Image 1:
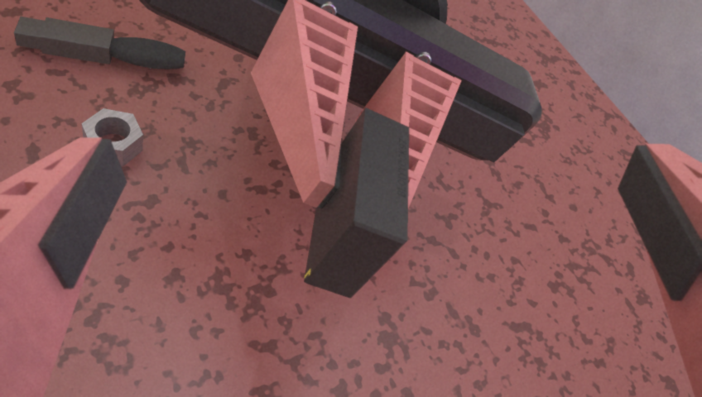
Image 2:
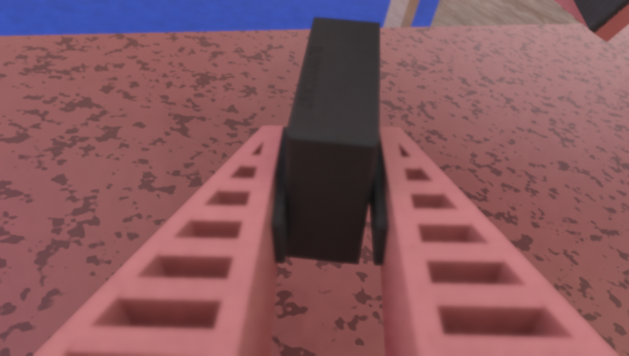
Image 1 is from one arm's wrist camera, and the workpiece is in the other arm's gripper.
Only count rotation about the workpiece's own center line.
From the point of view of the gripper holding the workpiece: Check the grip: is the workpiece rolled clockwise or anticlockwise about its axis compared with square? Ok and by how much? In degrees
3° clockwise
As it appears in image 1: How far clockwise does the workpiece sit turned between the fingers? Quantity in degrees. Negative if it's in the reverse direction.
-3
